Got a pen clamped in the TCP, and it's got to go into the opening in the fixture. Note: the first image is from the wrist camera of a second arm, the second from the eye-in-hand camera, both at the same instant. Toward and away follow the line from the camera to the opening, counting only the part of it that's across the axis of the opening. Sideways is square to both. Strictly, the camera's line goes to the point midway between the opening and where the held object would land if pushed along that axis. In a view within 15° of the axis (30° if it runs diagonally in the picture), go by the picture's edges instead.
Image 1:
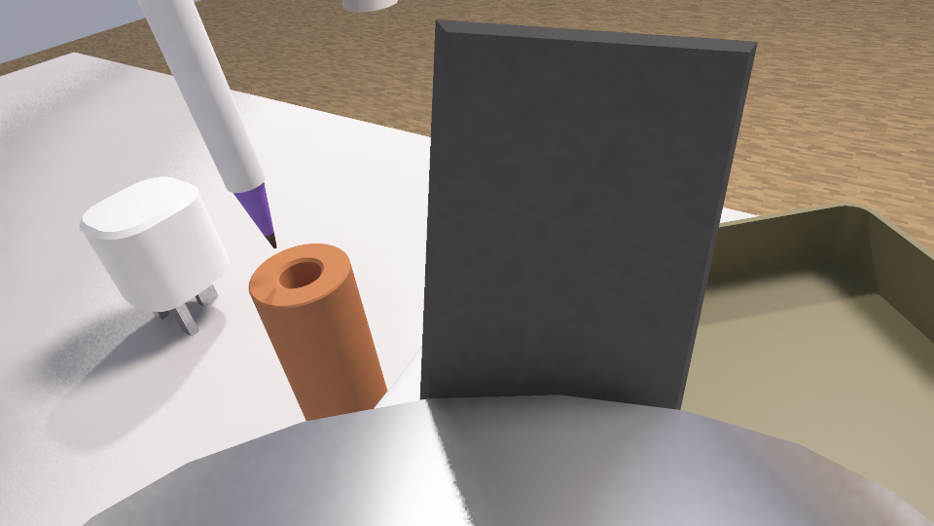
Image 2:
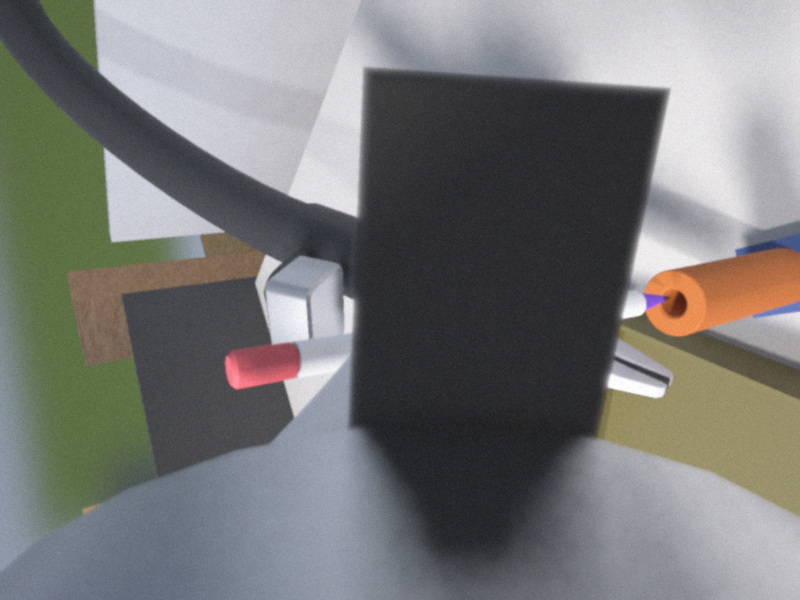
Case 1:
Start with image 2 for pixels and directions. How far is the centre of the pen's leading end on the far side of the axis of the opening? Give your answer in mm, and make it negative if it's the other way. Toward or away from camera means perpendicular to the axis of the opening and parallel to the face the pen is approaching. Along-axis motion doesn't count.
-3.9

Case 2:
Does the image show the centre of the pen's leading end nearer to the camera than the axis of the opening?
Yes

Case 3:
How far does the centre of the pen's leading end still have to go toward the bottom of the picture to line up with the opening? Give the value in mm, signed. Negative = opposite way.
2.2

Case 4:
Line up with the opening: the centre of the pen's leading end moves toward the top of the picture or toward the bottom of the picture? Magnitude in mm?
Down, 2.2 mm
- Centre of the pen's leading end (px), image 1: (275, 247)
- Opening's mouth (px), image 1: (299, 272)
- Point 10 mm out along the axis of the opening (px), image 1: (286, 237)
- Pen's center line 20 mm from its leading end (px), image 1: (241, 171)
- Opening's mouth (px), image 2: (672, 303)
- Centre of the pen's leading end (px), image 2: (669, 297)
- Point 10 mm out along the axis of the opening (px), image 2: (654, 307)
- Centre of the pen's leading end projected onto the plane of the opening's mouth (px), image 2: (680, 294)
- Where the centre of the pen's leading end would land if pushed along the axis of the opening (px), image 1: (283, 269)

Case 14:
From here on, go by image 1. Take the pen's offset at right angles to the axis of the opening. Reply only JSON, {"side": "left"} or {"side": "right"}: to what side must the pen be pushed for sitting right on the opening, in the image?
{"side": "right"}
